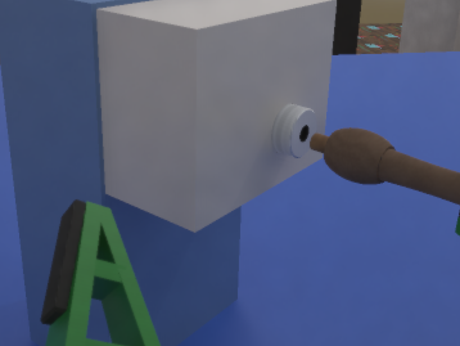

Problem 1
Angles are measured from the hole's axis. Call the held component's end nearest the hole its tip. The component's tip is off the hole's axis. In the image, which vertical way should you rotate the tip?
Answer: Down

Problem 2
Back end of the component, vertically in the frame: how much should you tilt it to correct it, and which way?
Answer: 2°, up

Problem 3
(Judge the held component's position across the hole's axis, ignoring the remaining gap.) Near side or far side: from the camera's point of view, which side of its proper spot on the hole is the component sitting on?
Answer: Near side

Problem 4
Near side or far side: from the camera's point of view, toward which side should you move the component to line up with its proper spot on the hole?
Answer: Far side

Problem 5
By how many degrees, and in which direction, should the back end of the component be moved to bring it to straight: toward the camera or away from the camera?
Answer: 3°, away from the camera

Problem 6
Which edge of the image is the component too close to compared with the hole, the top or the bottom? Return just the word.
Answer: bottom
